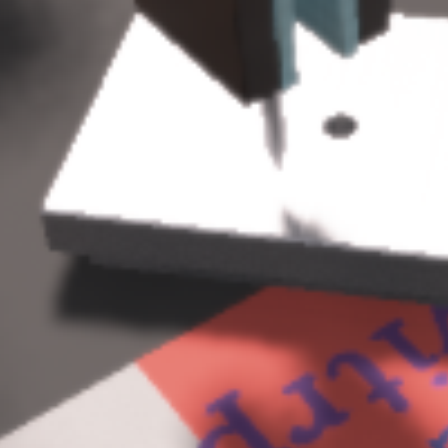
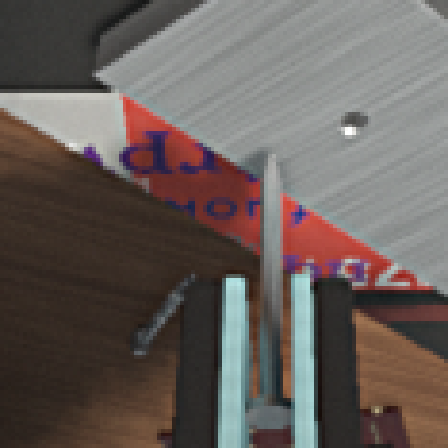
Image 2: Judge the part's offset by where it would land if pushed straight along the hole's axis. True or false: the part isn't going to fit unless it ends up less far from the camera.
True
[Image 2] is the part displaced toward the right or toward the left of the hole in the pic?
toward the left
